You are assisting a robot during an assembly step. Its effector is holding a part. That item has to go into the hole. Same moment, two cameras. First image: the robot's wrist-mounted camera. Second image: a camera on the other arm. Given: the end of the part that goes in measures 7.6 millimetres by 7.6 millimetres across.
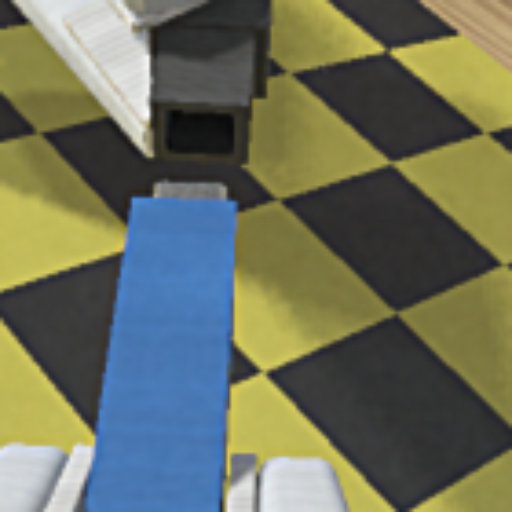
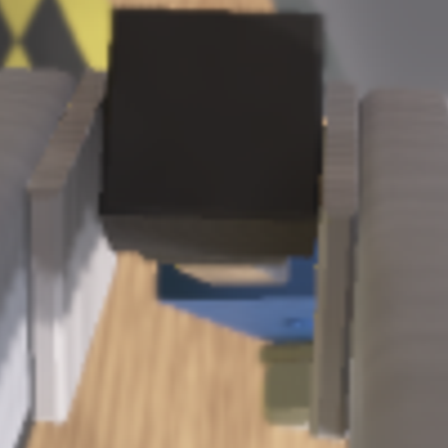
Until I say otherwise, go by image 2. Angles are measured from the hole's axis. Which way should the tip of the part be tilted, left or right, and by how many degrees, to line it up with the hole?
Right, 18 degrees

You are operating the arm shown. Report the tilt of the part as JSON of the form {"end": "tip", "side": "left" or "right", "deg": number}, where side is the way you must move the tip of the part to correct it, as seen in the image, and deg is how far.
{"end": "tip", "side": "right", "deg": 18}

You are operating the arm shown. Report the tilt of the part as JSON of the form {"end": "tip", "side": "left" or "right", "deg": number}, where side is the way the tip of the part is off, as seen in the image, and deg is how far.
{"end": "tip", "side": "left", "deg": 18}

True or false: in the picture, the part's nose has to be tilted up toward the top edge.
True

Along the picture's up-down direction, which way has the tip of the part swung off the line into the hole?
Downward
